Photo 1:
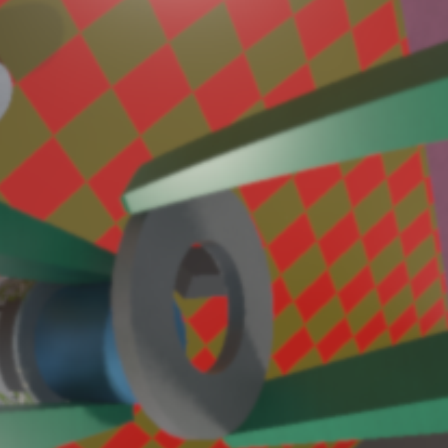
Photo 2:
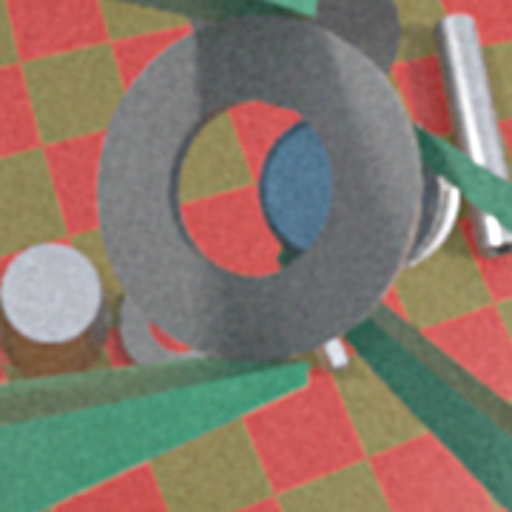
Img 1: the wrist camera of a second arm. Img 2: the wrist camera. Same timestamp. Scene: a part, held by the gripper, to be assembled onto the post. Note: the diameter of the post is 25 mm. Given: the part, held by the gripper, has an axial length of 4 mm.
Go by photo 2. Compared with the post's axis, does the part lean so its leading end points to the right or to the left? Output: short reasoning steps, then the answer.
Leading end at (257, 188)
10 mm back along its center line: (235, 186)
If it were straight, that would be at (238, 187)
The difference has a component of 3.0 px to the left
At about 6.34 px/mm, that's 3.0 / 6.34 = 0.5 mm
Its tail end leans asin(0.5 / 10) = 3° that way, so its leading end points to the right
Answer: Right
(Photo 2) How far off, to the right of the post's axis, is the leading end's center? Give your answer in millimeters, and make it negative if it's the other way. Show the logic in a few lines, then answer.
Leading end at (257, 188), post at (328, 188)
Gap along the axis ≈ 3.1 mm
Pushed straight on, it lands at (262, 189)
Its miss has a component of 65.8 px to the left
Scale that way ≈ 6.01 px/mm
Offset = 65.8 / 6.01 = 10.9 mm
Answer: -10.9
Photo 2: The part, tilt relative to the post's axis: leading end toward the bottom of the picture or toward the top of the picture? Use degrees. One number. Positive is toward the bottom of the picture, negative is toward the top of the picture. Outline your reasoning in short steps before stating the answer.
Leading end at (257, 188)
10 mm back along its center line: (235, 186)
If it were straight, that would be at (238, 187)
The difference has a component of 1.4 px toward the top of the picture
At about 6.8 px/mm, that's 1.4 / 6.8 = 0.2 mm
Its tail end leans asin(0.2 / 10) = 1° that way, so its leading end points toward the bottom of the picture
Answer: +1
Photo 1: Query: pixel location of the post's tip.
(155, 340)
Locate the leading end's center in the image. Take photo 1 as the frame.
(193, 308)
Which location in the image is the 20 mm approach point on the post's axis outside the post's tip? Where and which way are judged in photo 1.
(239, 338)
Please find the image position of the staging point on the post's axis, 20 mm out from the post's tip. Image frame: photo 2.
(297, 185)
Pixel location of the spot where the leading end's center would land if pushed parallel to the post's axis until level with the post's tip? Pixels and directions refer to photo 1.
(181, 308)
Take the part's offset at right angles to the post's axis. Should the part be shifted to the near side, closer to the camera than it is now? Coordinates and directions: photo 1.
Yes
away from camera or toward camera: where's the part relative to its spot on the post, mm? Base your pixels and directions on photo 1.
away from camera, 9.1 mm
